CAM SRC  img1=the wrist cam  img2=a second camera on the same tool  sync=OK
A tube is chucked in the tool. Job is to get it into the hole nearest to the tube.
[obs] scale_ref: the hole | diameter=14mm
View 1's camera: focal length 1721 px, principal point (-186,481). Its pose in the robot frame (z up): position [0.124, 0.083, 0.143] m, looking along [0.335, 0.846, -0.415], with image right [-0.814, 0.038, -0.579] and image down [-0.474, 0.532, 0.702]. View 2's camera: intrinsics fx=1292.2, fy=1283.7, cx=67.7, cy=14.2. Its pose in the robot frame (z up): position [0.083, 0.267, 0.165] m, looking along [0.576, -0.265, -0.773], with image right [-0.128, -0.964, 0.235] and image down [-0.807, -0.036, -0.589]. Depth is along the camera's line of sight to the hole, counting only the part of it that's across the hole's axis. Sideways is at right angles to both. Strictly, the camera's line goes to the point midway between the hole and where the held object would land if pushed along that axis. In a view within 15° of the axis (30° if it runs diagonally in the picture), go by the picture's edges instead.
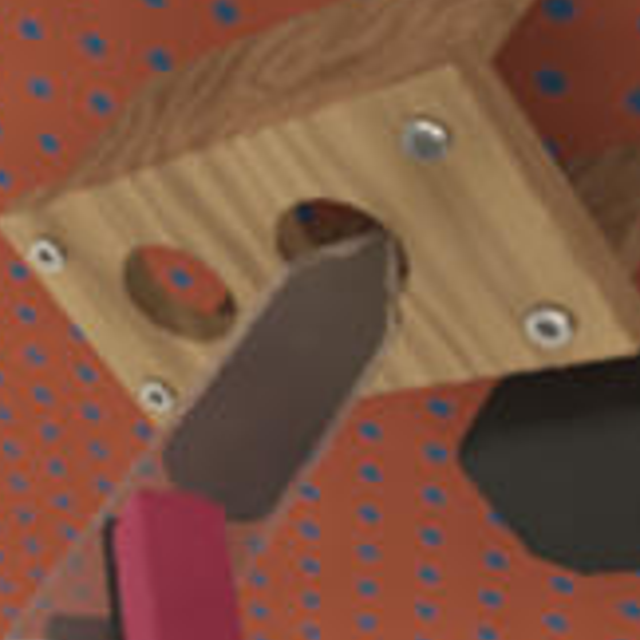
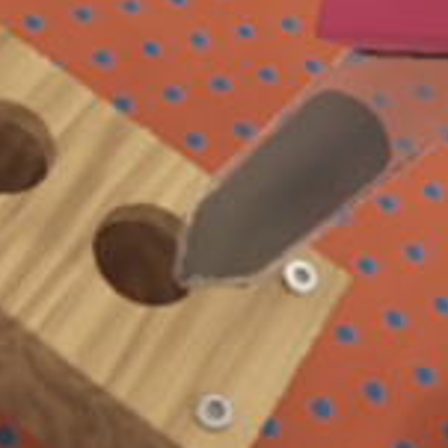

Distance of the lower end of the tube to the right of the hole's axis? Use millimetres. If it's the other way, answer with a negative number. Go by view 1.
2.5

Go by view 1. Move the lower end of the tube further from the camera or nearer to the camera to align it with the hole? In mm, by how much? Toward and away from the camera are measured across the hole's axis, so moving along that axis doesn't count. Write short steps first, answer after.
View 1: leading end at (379,245), hole at (340,254)
View 2: leading end at (184,275), hole at (148,253)
Let g be the gap along the axis, d the offset away from view 1's camera, and s the offset to the right in view 1
s ≈ 2.5 mm
In view 1 it looks -2.6 mm out along the axis: 0.76 g + 0.65 d - 0.01 s = -2.6
In view 2 it looks 5.1 mm across the axis (right is positive): -0.88 d + 0.47 s = 5.1
Solving: g = 0.4 mm, d = -4.5 mm
So: Further, 4.5 mm

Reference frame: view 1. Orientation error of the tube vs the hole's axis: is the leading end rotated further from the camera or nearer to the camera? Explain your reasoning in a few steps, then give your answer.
If it were straight, the tube would be seen about 49° from end-on
It's seen about 39° from end-on
Its rear end leans 49 - 39 = 10° nearer to the camera, so its leading end points further from the camera
So: Further

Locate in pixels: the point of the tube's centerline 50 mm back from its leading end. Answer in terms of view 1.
(141,587)

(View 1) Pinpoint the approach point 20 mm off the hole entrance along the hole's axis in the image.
(242,394)

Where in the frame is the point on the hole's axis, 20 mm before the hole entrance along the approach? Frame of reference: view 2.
(199,173)

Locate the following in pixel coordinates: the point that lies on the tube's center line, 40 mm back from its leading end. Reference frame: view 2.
(373,111)

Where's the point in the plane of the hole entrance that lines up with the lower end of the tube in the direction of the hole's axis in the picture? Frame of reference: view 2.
(183,277)

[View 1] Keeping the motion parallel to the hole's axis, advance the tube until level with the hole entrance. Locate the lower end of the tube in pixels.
(381,242)

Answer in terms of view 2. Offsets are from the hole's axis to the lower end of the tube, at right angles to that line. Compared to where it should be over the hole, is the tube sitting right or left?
right

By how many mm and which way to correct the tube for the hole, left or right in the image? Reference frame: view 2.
5.1 mm left
